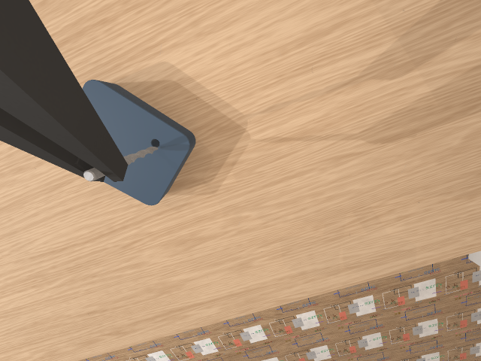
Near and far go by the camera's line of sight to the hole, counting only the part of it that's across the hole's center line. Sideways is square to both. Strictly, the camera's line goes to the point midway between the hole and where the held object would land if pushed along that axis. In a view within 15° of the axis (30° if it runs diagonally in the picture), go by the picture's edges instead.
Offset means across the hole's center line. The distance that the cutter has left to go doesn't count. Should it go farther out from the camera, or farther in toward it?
Farther in toward the camera, 1 mm.
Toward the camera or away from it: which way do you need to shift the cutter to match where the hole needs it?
Toward
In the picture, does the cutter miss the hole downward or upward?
It misses downward in the picture.
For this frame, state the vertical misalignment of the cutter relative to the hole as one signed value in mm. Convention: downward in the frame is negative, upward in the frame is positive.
-3 mm
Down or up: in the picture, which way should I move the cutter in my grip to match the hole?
up
